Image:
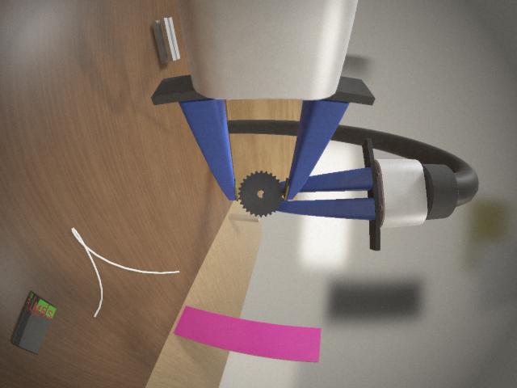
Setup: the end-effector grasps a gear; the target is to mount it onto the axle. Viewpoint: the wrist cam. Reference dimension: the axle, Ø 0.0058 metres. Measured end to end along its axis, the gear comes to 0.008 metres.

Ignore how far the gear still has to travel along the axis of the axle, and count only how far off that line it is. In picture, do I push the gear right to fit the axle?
Yes
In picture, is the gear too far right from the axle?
No
